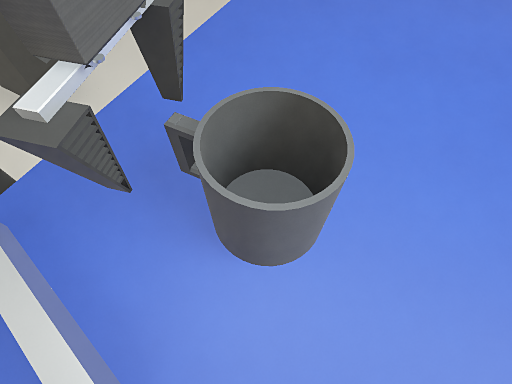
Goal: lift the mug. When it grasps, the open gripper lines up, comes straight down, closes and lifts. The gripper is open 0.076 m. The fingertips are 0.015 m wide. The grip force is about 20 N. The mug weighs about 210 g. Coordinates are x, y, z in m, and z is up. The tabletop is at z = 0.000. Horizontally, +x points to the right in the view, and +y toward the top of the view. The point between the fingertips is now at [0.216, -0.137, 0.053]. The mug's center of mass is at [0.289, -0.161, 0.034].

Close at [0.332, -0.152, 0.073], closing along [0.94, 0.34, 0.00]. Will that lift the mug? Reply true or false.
true
